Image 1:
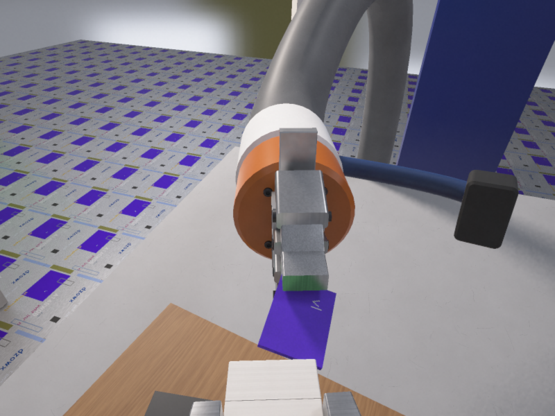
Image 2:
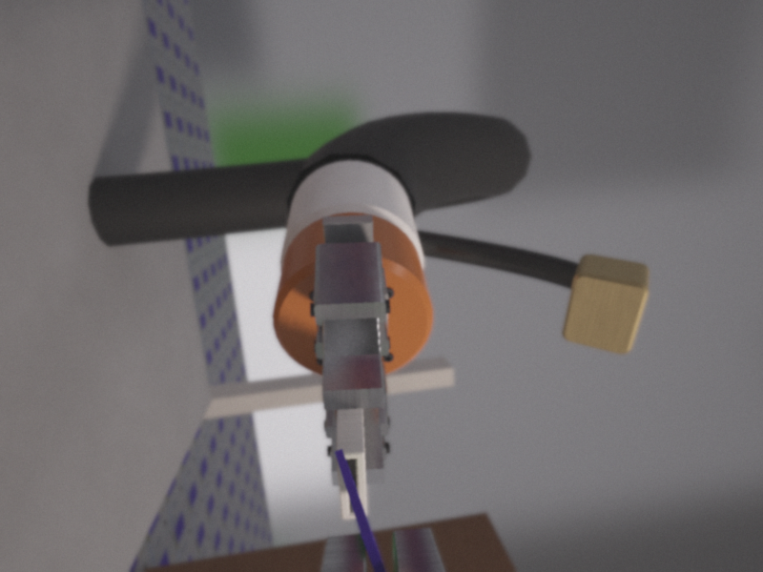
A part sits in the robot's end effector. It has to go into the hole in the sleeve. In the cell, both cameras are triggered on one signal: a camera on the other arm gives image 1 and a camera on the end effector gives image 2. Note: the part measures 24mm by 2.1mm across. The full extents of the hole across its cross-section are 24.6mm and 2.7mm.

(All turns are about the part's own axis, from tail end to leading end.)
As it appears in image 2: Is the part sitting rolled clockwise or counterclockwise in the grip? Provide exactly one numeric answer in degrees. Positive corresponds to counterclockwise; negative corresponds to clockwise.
14
